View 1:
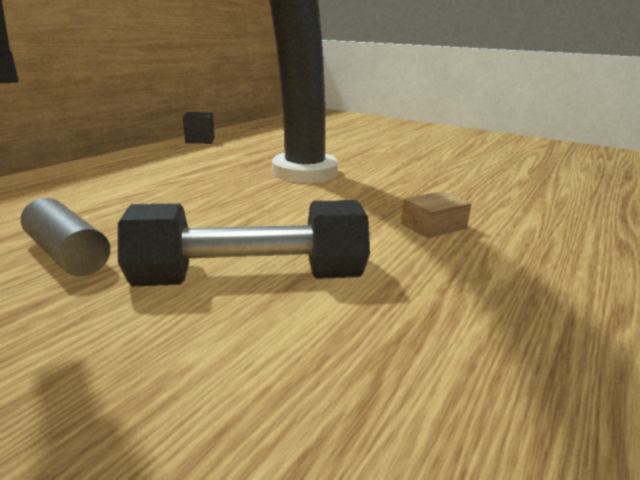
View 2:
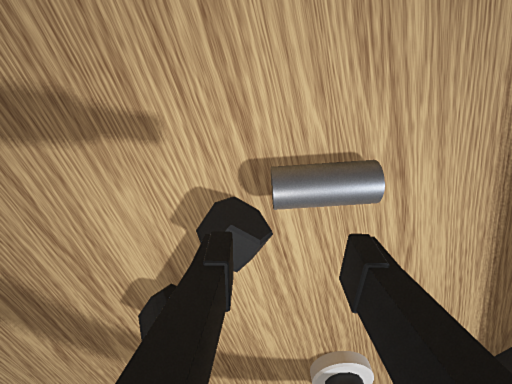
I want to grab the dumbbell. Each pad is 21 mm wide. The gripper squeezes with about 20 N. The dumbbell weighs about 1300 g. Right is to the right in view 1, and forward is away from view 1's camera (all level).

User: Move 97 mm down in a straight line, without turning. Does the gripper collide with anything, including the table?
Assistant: No.
